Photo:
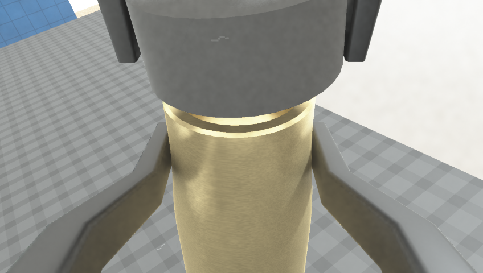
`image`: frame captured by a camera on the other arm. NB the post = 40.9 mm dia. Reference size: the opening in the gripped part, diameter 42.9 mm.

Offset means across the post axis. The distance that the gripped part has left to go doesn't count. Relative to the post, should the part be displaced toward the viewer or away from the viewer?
Away from the viewer

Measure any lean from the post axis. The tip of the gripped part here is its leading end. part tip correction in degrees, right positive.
-4

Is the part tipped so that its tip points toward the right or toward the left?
Its tip points toward the right.

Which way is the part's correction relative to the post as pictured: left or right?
Left

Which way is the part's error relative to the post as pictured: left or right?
Right

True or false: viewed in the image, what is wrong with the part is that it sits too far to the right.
True
